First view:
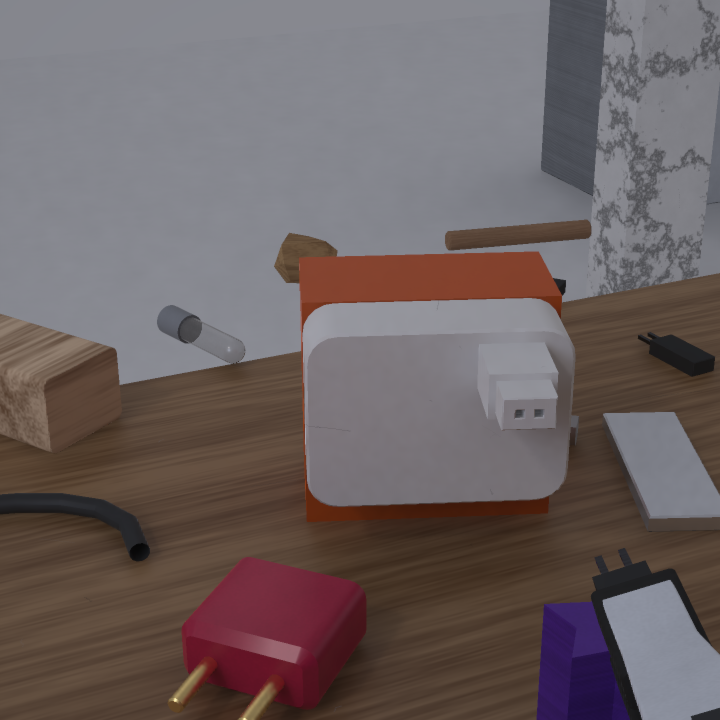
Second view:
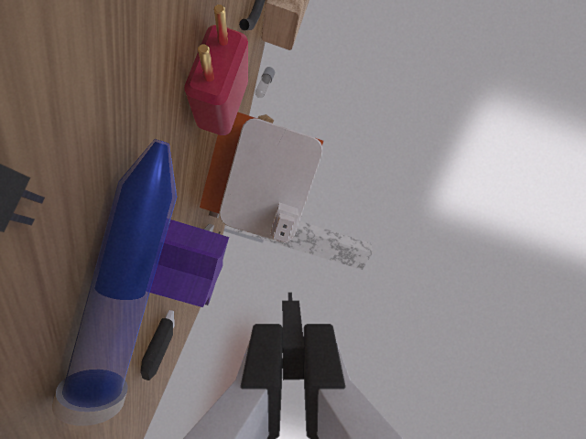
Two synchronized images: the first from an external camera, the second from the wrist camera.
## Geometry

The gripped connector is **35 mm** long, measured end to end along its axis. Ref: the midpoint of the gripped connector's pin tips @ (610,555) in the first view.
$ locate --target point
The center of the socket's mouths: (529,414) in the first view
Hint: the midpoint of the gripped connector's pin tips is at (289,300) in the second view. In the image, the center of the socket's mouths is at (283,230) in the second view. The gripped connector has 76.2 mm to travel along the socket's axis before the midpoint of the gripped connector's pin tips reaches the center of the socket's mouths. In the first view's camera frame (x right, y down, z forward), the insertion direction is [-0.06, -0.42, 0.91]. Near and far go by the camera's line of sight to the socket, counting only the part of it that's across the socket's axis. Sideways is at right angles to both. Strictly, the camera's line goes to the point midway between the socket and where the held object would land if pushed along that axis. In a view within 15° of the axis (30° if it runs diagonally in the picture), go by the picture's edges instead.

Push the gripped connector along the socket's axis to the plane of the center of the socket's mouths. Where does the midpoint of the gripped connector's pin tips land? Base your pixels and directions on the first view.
(542,393)
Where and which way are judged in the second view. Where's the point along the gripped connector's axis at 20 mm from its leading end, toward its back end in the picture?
(291,331)
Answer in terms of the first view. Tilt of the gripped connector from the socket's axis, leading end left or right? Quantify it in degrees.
1.1° left
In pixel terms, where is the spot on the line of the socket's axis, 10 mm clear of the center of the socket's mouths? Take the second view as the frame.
(282,235)
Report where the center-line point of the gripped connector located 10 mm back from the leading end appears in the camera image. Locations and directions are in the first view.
(622,581)
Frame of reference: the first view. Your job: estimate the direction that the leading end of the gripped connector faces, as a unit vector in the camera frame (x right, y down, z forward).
[-0.06, -0.38, 0.92]
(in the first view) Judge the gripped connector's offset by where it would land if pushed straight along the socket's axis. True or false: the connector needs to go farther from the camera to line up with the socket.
True
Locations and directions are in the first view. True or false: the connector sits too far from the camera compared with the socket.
False
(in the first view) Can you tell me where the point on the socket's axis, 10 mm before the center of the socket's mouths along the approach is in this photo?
(536,432)
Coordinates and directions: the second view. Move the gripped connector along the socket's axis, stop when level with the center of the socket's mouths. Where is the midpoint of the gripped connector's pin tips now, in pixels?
(291,237)
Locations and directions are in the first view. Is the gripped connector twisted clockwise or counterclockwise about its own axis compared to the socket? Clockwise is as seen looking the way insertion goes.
Counterclockwise
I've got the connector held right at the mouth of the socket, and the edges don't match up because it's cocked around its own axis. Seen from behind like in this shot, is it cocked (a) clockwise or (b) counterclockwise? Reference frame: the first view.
b
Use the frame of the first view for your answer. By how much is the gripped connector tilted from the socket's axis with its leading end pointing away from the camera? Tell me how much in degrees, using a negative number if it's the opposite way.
2.2
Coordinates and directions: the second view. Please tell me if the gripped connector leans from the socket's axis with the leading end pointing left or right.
Left
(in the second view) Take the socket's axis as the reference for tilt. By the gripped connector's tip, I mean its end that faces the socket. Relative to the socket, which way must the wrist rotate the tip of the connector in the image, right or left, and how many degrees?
Right, 2.3 degrees
